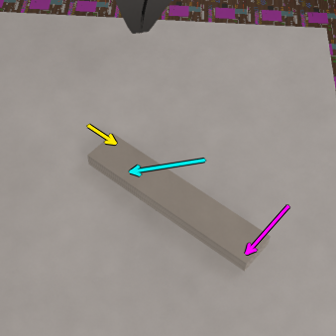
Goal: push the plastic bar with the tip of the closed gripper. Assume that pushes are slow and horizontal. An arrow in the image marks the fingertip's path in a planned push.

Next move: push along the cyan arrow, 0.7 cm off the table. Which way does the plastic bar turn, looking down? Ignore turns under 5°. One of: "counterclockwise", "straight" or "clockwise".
counterclockwise

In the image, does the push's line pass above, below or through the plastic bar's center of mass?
Above it

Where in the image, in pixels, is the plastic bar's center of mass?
(174, 198)

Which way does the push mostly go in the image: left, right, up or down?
left
